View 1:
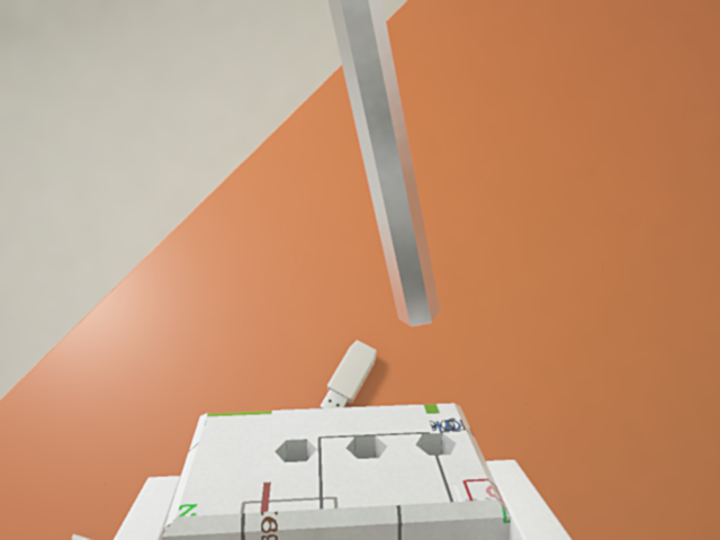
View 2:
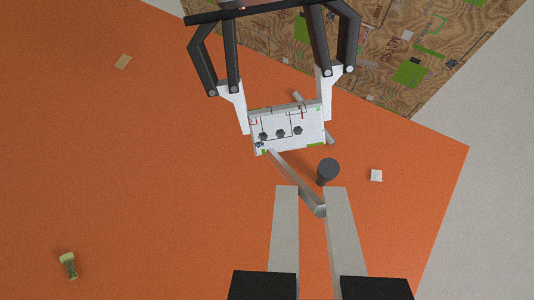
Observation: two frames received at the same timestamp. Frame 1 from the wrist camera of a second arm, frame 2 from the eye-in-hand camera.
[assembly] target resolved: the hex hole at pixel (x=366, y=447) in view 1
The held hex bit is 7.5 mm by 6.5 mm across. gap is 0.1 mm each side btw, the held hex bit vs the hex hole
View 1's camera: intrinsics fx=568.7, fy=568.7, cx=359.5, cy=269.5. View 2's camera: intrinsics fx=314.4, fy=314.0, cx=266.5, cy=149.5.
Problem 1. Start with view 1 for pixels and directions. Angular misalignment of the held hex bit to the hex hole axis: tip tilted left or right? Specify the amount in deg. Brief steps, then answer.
Tip at [420, 317]
50 mm back along its center line: [358, 17]
If it were straight, that would be at [433, 9]
The difference has a component of 75.0 px left
At about 6.79 px/mm, that's 75.0 / 6.79 = 11.0 mm
Its rear end leans asin(11.0 / 50) = 13° that way, so its tip points right
Answer: 13 degrees right
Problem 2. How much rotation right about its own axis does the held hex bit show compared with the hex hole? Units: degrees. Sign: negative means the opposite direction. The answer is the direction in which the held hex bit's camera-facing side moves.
-7
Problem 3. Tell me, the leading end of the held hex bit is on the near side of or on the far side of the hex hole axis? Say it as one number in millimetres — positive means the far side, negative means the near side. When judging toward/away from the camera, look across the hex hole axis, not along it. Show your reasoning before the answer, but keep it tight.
View 1: tip at [420, 317], hex hole at [366, 447]
View 2: tip at [270, 152], hex hole at [280, 133]
Let g be the gap along the axis, d the offset away from view 1's camera, and s the offset to the right in view 1
s ≈ 9.0 mm
In view 1 it looks 22.2 mm out along the axis: 0.81 g + 0.58 d - 0.03 s = 22.2
In view 2 it looks 10.8 mm out along the axis: 0.36 g + 0.91 d - 0.22 s = 10.8
Solving: g = 24.7 mm, d = 4.3 mm
Answer: +4.3
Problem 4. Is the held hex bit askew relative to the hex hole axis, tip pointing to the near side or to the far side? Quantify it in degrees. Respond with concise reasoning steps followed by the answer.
If it were straight, the held hex bit would be seen about 67° from end-on
It's seen about 62° from end-on
Its rear end leans 67 - 62 = 5° to the near side, so its tip points to the far side
Answer: 5 degrees to the far side
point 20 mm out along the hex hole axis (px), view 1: [367, 349]
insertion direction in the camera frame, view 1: [-0.01, 0.95, 0.32]
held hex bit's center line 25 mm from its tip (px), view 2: [281, 165]
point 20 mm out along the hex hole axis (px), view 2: [282, 143]
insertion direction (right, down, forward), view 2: [-0.05, -0.40, 0.91]
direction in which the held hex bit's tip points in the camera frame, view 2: [-0.27, -0.31, 0.91]
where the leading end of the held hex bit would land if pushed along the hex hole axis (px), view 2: [268, 139]
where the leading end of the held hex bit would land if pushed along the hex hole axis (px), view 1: [414, 435]
